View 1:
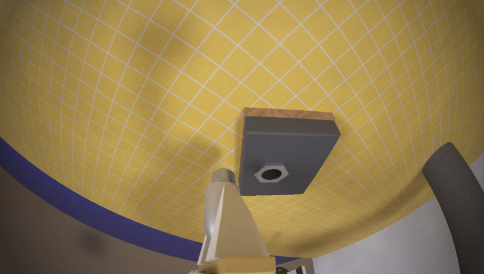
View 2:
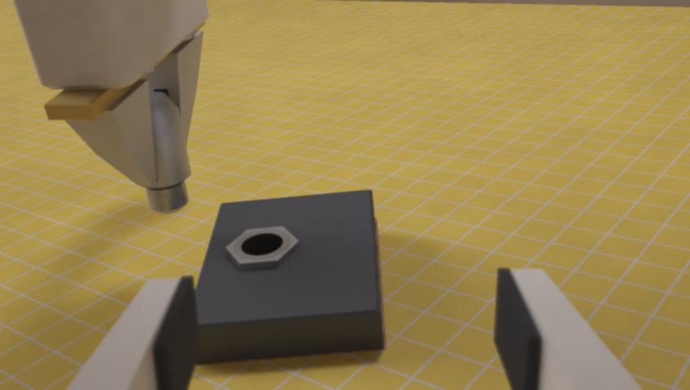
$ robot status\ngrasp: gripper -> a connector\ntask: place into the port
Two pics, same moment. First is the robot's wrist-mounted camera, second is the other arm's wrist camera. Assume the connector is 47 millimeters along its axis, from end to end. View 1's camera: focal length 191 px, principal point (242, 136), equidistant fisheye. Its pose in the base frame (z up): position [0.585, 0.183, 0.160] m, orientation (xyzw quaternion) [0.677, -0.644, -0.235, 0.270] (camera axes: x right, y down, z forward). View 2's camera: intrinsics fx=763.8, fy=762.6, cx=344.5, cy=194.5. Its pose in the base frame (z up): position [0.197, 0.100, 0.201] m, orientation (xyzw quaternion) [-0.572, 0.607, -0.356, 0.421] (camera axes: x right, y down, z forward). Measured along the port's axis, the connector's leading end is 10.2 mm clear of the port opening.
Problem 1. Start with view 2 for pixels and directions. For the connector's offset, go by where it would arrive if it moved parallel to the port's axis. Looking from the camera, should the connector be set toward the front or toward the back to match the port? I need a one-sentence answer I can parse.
It should be set toward the front.
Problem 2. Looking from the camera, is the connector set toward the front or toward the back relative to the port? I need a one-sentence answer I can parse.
It is set toward the back.
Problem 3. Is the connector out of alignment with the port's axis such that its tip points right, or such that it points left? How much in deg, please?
Left, 1°
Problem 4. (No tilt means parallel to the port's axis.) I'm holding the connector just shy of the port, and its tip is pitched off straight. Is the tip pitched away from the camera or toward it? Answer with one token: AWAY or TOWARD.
TOWARD
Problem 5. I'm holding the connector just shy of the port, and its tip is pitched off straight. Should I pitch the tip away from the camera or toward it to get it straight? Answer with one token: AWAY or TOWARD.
AWAY
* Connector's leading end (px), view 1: (223, 173)
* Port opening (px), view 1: (271, 174)
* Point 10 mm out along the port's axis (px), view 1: (273, 185)
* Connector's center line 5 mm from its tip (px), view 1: (223, 179)
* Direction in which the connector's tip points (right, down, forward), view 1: [-0.04, -0.68, 0.73]
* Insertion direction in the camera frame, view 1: [-0.02, -0.73, 0.69]
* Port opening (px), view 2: (262, 244)
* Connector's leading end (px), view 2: (170, 208)
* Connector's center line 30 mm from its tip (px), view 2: (155, 139)
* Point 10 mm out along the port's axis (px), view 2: (258, 222)
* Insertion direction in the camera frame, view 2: [0.10, 0.88, 0.47]
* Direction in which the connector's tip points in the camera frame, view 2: [0.09, 0.91, 0.41]
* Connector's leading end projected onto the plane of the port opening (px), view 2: (175, 229)
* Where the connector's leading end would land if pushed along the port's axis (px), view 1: (223, 160)
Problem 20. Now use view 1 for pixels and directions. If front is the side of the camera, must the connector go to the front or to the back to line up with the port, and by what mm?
To the back, 22.6 mm.
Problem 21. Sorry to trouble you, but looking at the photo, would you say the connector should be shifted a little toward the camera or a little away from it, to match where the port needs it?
away
